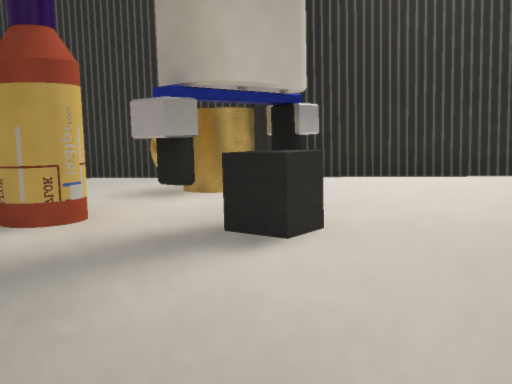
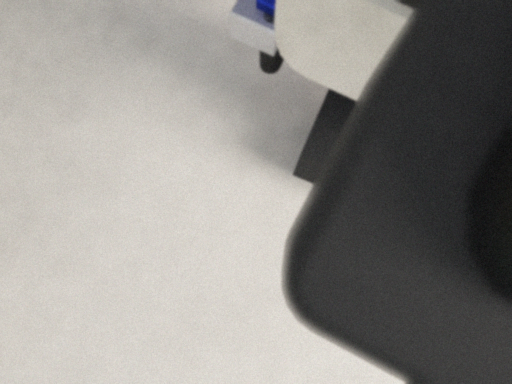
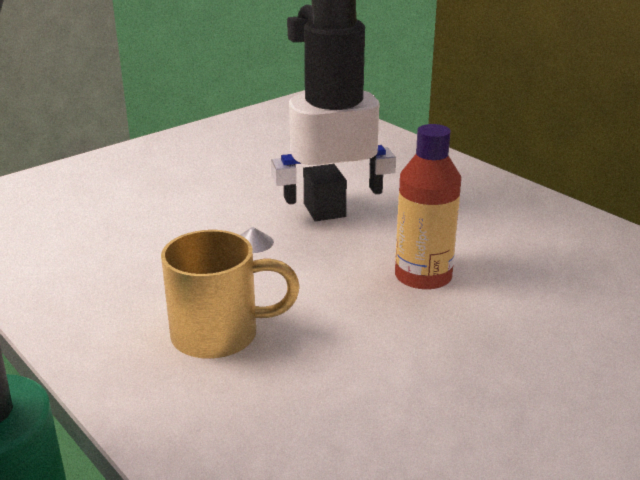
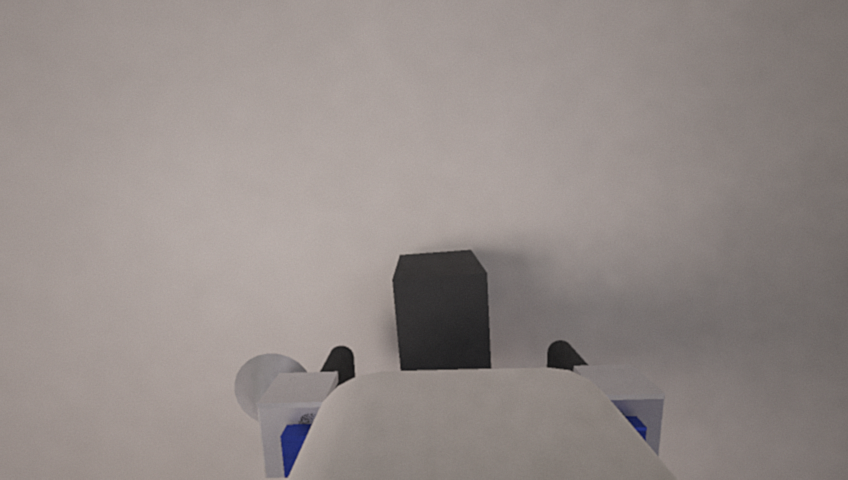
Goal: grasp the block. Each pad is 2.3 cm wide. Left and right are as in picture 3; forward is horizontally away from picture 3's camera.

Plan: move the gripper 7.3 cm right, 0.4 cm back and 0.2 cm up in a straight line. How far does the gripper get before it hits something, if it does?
About 2.2 cm
